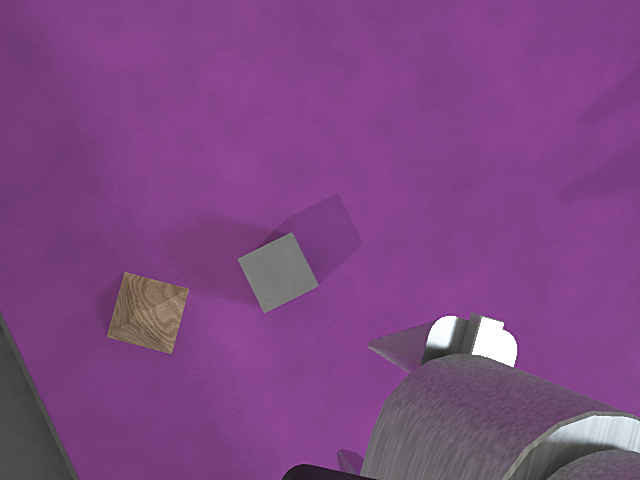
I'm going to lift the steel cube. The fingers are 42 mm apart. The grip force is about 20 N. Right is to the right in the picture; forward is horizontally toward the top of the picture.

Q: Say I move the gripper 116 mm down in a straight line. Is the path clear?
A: Yes
